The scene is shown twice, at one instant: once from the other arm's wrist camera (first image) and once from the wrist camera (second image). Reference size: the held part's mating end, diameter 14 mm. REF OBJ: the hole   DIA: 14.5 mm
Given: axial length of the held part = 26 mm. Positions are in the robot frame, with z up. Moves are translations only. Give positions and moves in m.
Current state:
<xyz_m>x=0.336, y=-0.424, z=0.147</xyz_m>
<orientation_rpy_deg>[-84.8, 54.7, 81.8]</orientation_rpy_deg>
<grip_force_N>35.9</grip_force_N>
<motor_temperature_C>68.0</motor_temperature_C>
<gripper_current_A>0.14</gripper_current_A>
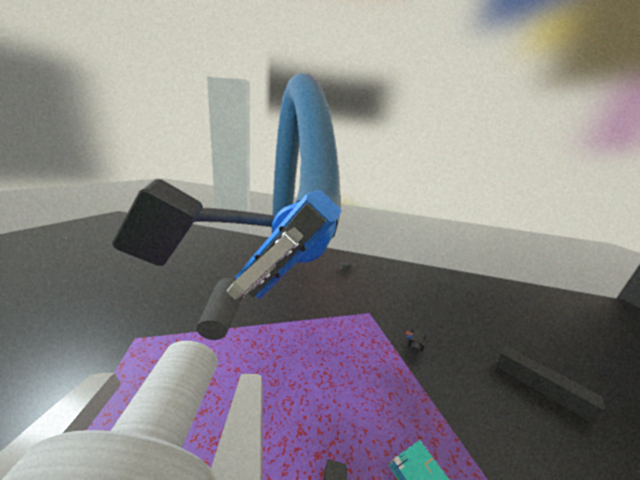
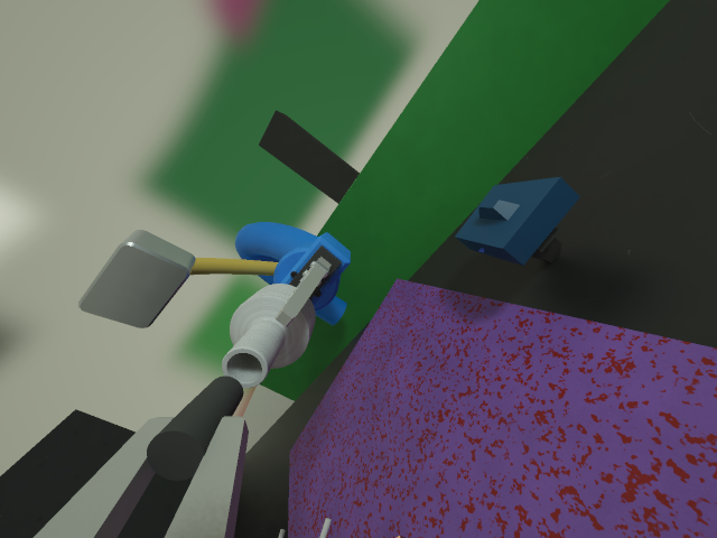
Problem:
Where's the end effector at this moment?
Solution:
x=0.336, y=-0.424, z=0.147
